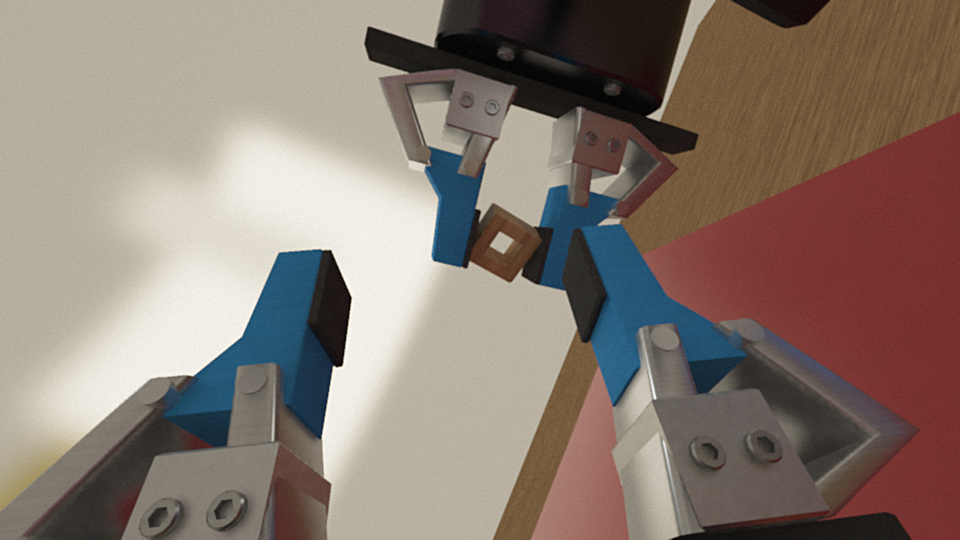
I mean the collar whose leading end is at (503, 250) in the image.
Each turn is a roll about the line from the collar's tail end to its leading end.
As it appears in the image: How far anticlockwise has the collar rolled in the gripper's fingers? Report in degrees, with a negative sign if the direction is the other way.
-17
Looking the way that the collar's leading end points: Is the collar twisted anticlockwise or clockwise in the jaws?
anticlockwise
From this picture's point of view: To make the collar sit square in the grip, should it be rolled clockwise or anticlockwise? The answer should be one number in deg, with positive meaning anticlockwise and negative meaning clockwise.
17
